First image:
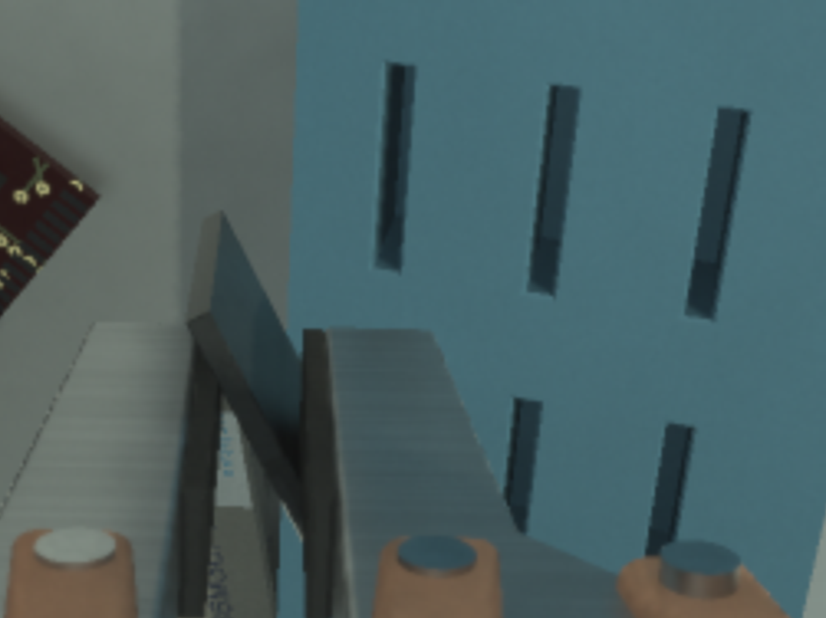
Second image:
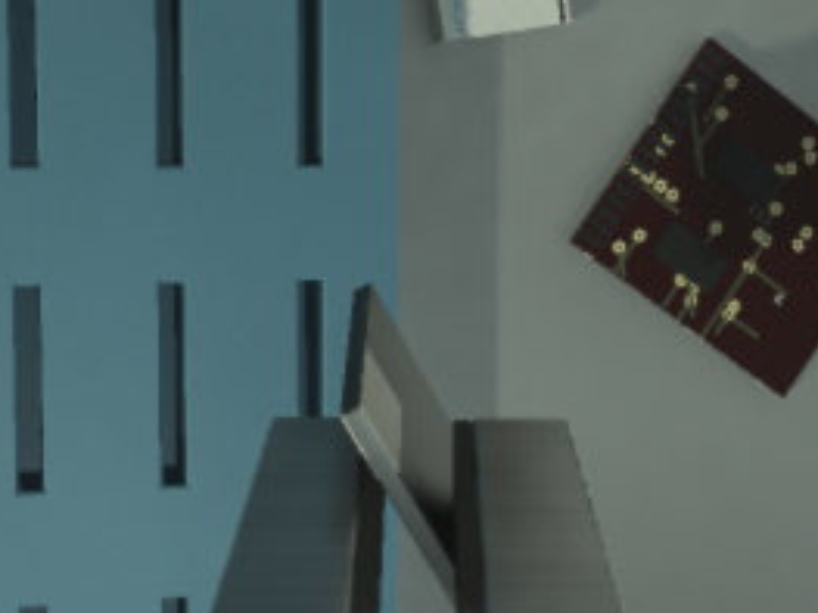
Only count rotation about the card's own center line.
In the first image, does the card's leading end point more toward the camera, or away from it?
Away
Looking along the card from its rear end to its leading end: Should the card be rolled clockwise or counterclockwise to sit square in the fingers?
Clockwise
